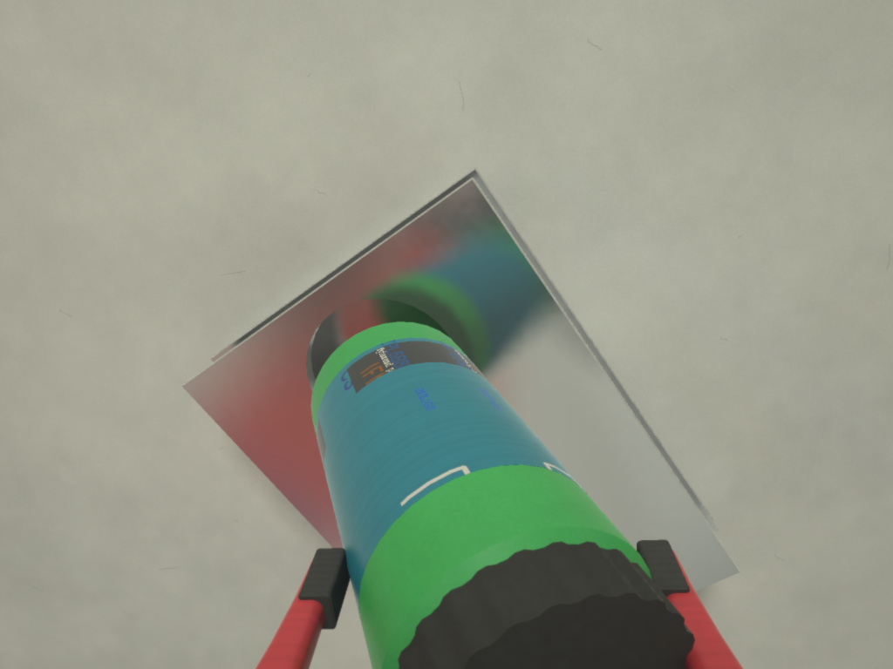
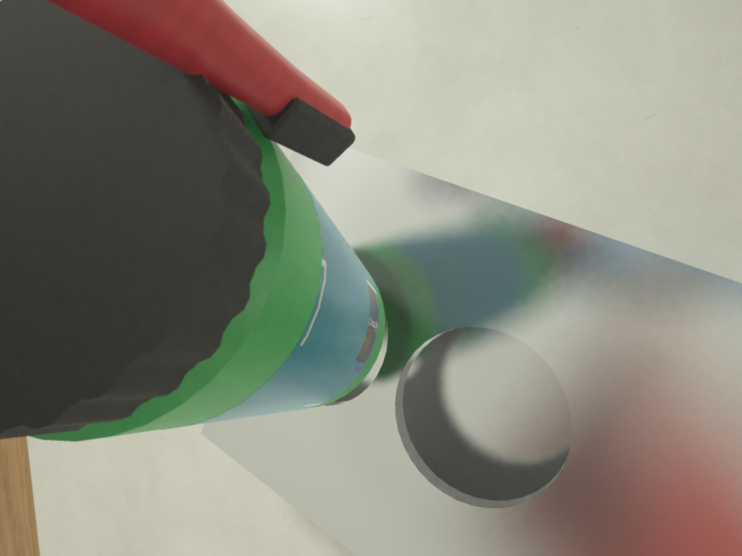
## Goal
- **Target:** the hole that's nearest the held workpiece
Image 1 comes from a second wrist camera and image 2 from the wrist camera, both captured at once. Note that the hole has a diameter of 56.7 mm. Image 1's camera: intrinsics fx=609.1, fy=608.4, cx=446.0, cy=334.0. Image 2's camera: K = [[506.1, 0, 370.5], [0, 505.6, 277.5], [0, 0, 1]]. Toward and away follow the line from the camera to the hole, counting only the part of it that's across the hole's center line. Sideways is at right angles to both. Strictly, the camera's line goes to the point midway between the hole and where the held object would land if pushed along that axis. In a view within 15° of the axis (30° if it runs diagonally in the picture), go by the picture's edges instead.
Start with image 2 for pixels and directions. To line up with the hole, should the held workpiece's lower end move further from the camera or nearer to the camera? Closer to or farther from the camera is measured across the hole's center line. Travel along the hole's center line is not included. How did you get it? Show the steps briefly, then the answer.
Image 2: leading end at [304, 324], hole at [319, 328]
Image 1: leading end at [393, 396], hole at [382, 372]
Let g be the gap along the axis, d the offset away from image 2's camera, and s the offset downward in image 2
s ≈ -2.4 mm
In image 2 it looks 4.8 mm out along the axis: 0.57 g + 0.82 d + 0.01 s = 4.8
In image 1 it looks 6.3 mm across the axis (right is positive): -1.0 d - 0.01 s = 6.3
Solving: g = 17.5 mm, d = -6.3 mm
Answer: Further
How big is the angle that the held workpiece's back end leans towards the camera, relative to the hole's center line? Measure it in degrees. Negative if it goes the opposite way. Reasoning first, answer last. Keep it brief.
Leading end at [304, 324]
50 mm back along its center line: [246, 298]
If it were straight, that would be at [186, 338]
The difference has a component of 53.2 px nearer to the camera
At about 3.02 px/mm, that's 53.2 / 3.02 = 17.6 mm
Its back end leans asin(17.6 / 50) = 21° that way, so its leading end points further from the camera
Answer: 21
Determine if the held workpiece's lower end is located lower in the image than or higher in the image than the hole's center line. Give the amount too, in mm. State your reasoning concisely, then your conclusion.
Leading end at [304, 324], hole at [319, 328]
Gap along the axis ≈ 17.6 mm
Pushed straight in, it lands at [333, 320]
Its miss has a component of 6.6 px toward the top of the picture
Scale that way ≈ 2.72 px/mm
Offset = 6.6 / 2.72 = 2.4 mm
Answer: Higher, 2.4 mm
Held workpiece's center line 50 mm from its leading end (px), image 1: [438, 481]
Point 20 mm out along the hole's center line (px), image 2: [286, 333]
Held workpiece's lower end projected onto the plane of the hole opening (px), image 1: [401, 373]
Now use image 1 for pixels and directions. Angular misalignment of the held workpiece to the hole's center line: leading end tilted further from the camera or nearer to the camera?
Further
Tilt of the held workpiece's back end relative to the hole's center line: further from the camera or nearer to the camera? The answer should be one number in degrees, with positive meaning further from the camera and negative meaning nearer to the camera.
-8
